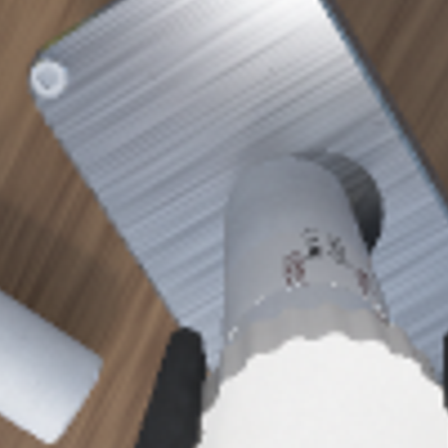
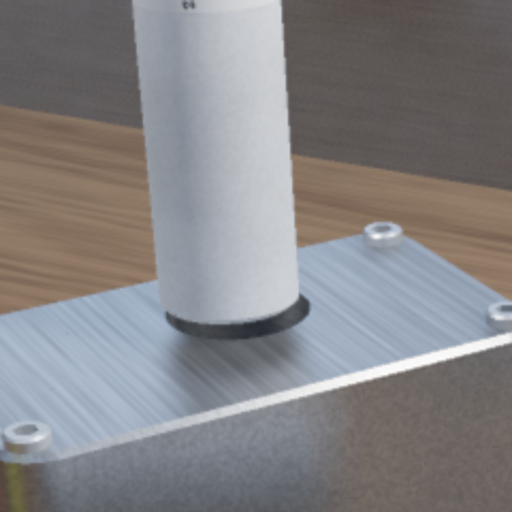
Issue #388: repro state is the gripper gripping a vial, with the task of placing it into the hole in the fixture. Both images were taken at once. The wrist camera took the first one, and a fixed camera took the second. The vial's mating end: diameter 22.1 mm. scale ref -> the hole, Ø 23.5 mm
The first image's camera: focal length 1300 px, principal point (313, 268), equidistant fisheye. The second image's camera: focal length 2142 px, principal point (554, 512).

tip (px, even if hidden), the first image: (287, 217)
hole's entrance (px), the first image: (318, 215)
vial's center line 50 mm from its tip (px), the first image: (303, 310)
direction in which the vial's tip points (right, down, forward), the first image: [-0.06, -0.29, 0.95]
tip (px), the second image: (230, 303)
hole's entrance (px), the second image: (238, 310)
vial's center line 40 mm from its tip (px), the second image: (211, 53)
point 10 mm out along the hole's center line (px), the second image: (233, 253)
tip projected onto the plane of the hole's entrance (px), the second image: (231, 323)
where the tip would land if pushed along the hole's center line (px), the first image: (288, 212)
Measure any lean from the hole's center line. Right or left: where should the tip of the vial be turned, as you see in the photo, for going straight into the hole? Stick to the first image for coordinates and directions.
right
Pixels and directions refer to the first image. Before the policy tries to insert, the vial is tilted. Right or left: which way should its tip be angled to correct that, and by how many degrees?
Right, 4 degrees
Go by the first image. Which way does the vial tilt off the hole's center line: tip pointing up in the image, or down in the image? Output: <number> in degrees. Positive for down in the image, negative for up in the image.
0
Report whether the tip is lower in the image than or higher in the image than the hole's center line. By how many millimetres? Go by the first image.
higher, 0.5 mm
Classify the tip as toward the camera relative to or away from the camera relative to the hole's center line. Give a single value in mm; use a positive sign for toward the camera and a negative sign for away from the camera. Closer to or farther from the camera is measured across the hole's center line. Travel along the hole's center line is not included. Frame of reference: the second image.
5.2
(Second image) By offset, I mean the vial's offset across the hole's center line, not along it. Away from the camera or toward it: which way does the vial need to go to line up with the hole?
away
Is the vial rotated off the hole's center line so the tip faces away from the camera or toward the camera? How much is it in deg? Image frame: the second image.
toward, 4 degrees
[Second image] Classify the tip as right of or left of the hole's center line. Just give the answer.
left
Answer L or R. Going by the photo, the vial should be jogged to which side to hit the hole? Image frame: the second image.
R
